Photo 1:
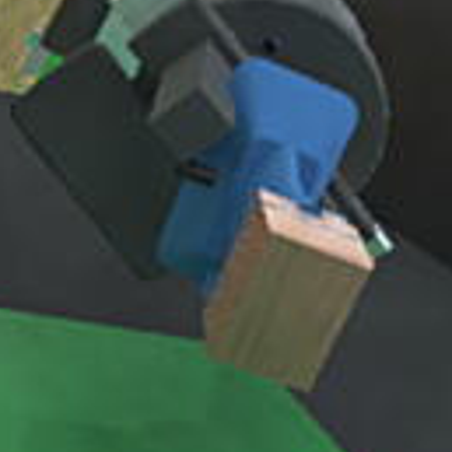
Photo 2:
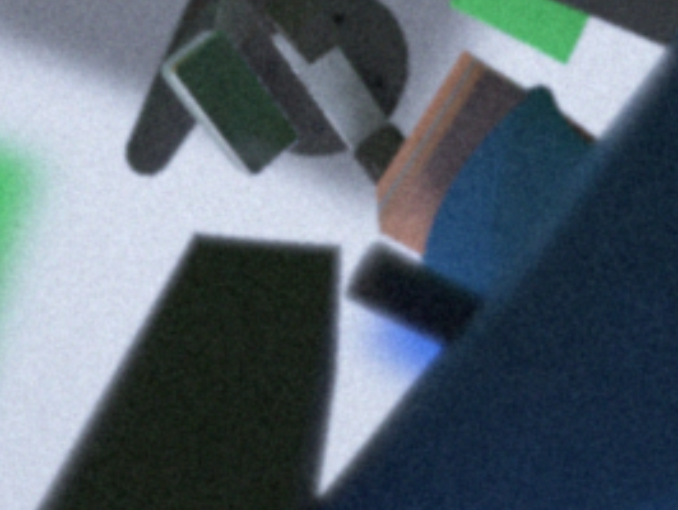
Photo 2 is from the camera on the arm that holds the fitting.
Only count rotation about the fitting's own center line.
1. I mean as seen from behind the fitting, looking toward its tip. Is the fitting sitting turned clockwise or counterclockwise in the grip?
clockwise

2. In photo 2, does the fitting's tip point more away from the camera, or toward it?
away

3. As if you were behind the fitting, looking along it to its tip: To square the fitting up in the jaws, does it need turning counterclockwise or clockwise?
counterclockwise
